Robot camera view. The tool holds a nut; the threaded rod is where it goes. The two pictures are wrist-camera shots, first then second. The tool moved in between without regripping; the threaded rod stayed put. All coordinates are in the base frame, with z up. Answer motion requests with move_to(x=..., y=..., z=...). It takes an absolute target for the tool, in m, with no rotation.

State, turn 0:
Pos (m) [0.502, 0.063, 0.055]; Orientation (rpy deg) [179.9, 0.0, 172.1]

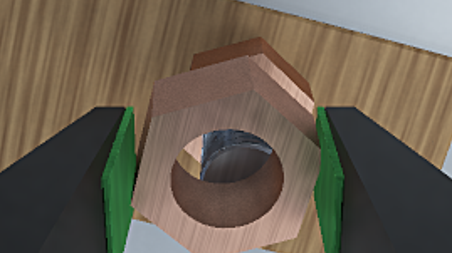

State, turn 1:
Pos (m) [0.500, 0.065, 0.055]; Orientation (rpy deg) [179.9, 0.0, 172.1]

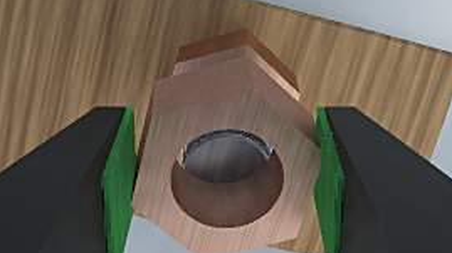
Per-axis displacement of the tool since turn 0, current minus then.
[-0.002, 0.002, 0.000]

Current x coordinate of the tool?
0.500
